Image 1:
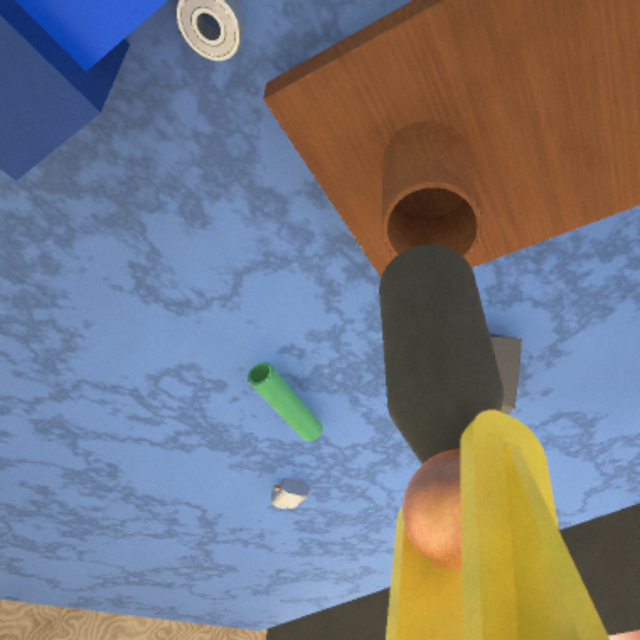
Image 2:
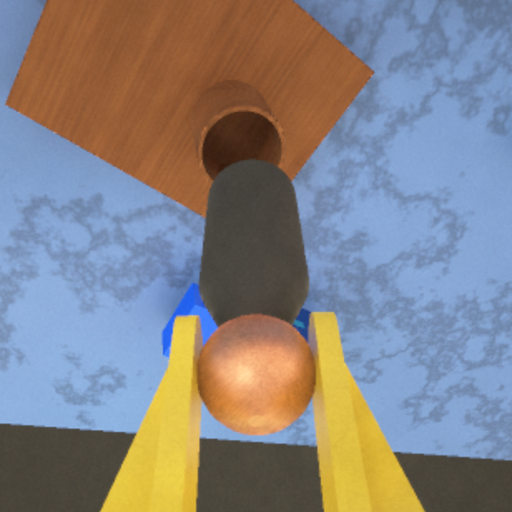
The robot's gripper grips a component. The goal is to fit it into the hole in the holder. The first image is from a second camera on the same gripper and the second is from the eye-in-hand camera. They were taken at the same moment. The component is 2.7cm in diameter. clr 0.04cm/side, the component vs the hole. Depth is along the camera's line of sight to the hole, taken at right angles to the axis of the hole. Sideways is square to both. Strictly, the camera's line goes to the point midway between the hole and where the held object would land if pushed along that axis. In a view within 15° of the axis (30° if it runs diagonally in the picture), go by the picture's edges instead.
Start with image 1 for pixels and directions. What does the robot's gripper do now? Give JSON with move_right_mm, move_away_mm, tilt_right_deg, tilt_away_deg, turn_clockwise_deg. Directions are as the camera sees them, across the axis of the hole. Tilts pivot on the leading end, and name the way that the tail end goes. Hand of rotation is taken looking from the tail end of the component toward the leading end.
{"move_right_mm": 2.6, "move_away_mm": 3.2, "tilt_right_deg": -3, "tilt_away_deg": 8, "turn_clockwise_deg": 0}
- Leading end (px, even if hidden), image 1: (427, 289)
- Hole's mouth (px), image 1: (432, 230)
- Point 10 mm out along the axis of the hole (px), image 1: (434, 252)
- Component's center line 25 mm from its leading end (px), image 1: (437, 349)
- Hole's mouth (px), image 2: (242, 153)
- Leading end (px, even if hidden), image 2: (251, 201)
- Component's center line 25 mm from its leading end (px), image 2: (252, 246)
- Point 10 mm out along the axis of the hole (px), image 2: (246, 164)
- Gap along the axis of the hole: 28.7 mm
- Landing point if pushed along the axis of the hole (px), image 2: (238, 164)
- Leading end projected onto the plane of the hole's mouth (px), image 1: (423, 221)
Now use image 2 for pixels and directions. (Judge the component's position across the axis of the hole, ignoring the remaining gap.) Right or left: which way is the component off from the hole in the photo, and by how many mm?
Left, 2.4 mm
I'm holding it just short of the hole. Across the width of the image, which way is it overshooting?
To the left.
